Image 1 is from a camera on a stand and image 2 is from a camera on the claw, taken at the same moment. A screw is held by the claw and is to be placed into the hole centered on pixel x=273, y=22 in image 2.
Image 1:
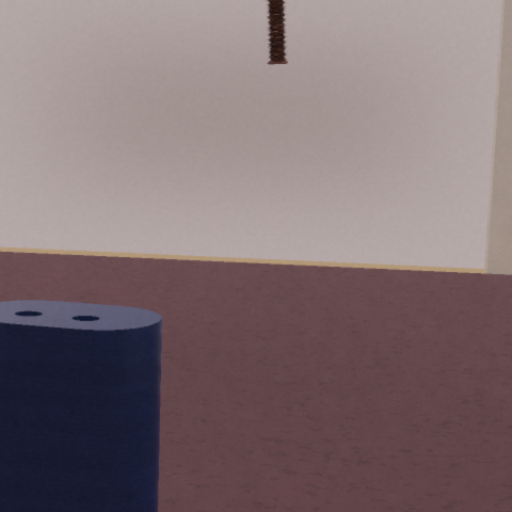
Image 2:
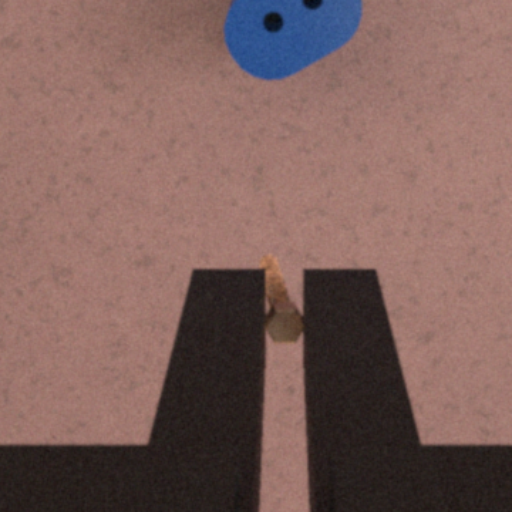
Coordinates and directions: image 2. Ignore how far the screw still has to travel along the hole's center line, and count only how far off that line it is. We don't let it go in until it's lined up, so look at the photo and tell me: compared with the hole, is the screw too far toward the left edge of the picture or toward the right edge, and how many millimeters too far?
Toward the left edge, 1.2 mm

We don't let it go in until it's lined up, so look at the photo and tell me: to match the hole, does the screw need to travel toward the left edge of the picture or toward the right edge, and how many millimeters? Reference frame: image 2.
Toward the right edge, 1.2 mm

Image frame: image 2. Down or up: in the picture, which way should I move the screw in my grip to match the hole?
up

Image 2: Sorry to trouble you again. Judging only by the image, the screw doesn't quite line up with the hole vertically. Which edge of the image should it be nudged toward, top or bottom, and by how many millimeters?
Top, 33.7 mm

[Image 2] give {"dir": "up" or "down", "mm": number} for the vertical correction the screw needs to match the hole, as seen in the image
{"dir": "up", "mm": 33.7}

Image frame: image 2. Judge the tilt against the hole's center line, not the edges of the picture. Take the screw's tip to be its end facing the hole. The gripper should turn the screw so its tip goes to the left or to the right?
So the tip goes to the right.

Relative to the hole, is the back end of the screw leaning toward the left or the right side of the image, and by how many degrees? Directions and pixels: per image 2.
Toward the right side, 4 degrees
